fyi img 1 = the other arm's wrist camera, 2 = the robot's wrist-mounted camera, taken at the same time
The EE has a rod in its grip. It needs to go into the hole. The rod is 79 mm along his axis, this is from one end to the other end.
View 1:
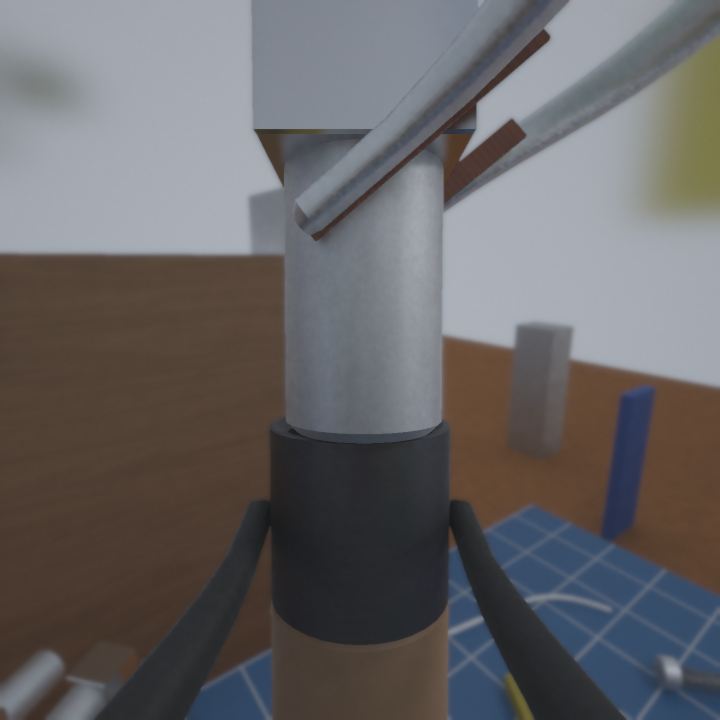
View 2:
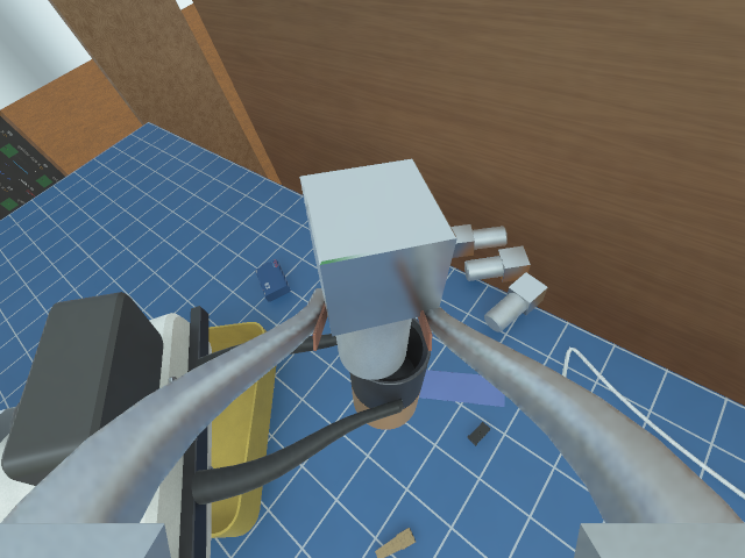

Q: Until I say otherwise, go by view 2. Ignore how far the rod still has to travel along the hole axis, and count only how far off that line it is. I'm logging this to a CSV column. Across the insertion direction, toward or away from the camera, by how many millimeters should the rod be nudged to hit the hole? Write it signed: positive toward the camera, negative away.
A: -2.9
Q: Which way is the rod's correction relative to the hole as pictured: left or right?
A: Right
